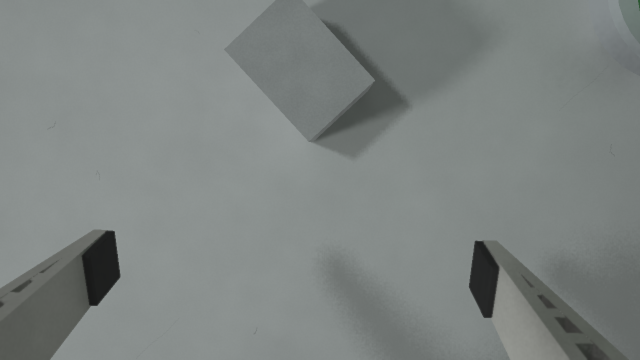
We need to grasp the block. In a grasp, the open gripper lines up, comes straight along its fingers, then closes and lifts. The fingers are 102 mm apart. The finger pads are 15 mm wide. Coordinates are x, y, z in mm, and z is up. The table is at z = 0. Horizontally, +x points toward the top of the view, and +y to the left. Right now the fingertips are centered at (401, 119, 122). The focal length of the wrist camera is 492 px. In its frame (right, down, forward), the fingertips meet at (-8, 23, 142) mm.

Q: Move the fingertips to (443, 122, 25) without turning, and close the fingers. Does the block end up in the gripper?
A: No

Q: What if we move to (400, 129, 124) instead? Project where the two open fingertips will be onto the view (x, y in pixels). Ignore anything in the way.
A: (81, 257) and (438, 267)

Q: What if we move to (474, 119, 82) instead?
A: (160, 30) and (443, 36)
